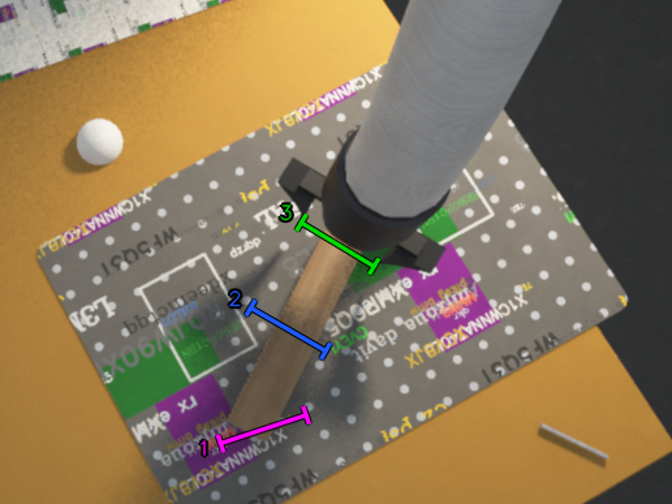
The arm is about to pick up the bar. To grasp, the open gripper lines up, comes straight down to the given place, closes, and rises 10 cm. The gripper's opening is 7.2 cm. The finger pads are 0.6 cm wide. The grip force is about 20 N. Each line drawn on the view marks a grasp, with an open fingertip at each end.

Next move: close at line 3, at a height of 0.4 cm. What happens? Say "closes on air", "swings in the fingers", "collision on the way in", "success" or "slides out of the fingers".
success
